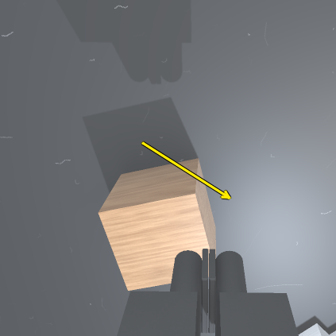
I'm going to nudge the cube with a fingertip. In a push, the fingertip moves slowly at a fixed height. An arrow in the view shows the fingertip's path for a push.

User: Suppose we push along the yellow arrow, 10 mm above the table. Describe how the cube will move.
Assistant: It slides, and turns clockwise by about 25° (seen from above).

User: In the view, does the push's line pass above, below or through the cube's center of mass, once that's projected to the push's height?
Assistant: Above it

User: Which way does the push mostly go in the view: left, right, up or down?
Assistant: right
